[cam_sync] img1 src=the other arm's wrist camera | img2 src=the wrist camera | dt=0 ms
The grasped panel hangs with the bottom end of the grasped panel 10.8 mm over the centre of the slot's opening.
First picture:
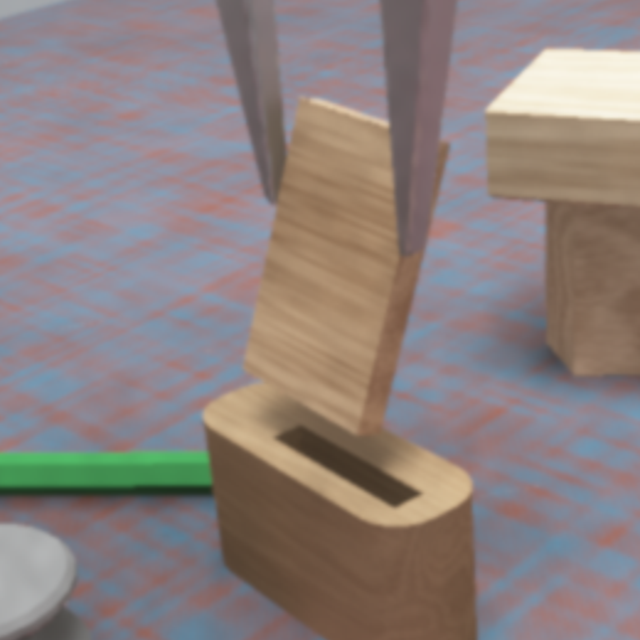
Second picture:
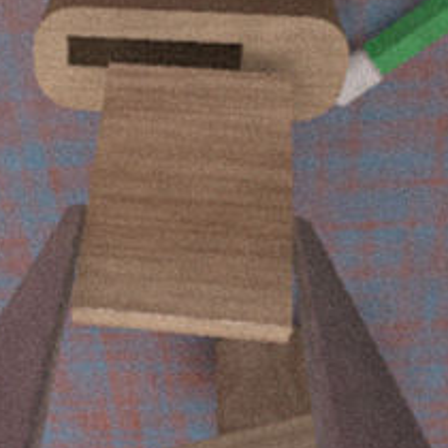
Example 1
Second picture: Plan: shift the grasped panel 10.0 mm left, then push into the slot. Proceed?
Not yet. Swing the grasped panel's rear end 21° closer to the camera, pivoting on its tip. Then make that move, and guide it straight in.
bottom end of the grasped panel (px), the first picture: (308, 401)
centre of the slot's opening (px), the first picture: (345, 464)
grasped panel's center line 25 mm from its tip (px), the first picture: (335, 282)
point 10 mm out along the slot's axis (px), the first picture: (341, 421)
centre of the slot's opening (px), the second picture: (153, 54)
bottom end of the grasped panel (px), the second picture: (198, 78)
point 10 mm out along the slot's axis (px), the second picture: (151, 75)
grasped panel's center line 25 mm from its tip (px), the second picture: (191, 174)
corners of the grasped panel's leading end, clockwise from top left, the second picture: (109, 62), (291, 74), (286, 94), (110, 82)
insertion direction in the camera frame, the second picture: [0.10, -0.60, 0.80]
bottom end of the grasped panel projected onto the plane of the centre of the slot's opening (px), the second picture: (199, 55)
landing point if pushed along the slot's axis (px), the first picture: (313, 447)
